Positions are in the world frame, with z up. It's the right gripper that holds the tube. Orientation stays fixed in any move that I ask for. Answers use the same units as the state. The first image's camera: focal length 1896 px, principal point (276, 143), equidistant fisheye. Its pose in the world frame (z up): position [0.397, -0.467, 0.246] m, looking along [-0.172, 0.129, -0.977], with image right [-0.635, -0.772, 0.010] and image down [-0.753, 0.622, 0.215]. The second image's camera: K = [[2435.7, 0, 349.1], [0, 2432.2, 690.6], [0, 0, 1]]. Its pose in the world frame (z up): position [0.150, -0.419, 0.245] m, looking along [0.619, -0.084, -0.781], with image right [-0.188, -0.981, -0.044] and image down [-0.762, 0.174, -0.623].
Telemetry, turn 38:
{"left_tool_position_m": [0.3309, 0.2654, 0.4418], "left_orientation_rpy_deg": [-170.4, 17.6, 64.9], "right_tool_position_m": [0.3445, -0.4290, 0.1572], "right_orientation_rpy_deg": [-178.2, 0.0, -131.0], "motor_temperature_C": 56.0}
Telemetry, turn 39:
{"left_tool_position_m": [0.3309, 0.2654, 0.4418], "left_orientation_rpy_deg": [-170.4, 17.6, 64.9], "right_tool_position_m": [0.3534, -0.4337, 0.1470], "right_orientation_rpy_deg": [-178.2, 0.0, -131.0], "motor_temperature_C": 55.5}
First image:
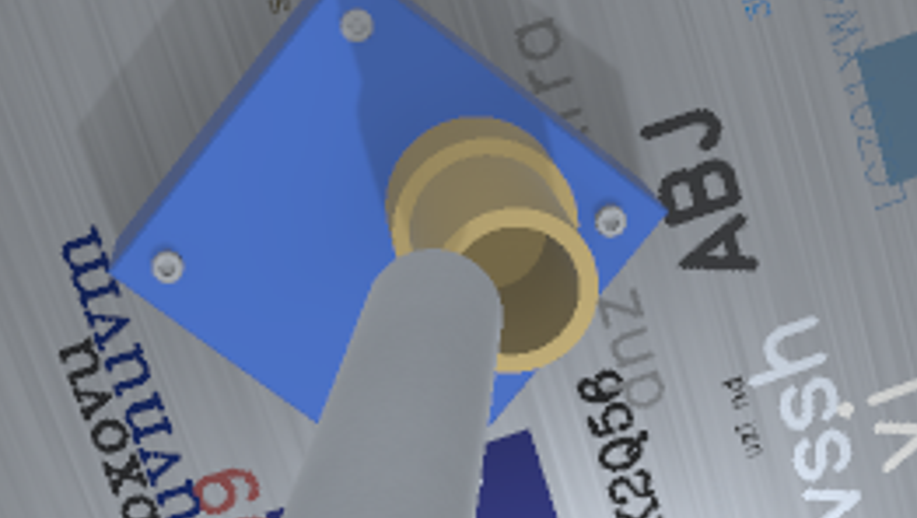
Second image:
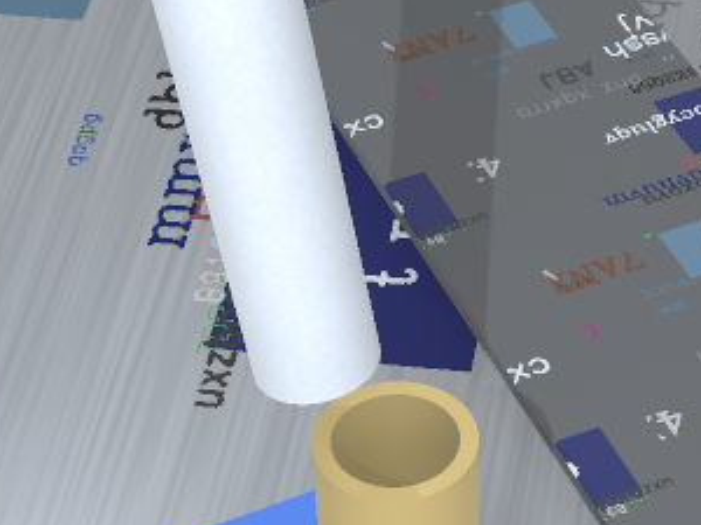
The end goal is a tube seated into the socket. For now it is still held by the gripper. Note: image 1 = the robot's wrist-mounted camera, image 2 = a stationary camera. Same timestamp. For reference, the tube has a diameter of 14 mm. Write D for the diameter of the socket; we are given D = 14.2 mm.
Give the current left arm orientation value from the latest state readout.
[-170.4, 17.6, 64.9]
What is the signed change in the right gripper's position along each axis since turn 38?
[0.0089, -0.0047, -0.0102]
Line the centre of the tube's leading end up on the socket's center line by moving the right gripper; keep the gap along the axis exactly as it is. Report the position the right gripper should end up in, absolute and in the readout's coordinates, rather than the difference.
[0.3476, -0.4409, 0.1470]
